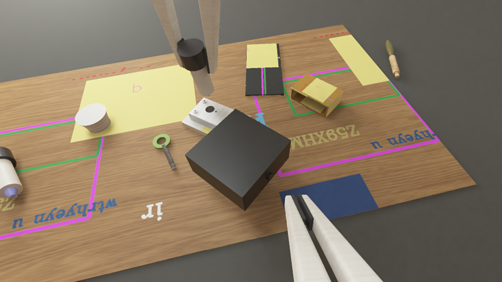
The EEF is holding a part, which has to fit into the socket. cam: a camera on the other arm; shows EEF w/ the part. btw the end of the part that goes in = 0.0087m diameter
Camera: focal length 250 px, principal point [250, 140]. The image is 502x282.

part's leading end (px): [208, 94]
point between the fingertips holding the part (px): [198, 68]
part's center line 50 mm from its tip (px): [193, 57]
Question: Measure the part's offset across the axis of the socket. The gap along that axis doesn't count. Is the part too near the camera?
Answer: No
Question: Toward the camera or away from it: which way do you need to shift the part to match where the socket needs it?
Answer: Toward
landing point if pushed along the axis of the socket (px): [210, 101]
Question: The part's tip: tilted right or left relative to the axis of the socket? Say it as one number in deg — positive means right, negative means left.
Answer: 5
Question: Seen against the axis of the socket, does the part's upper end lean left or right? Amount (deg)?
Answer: left, 5°
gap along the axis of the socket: 10 mm
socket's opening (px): [209, 109]
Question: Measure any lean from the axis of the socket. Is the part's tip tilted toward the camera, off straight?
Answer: No.
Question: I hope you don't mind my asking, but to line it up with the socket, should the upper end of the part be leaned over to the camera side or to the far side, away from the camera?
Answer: Far side
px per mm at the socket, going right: 1.0
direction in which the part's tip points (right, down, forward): [0.11, 0.50, 0.86]
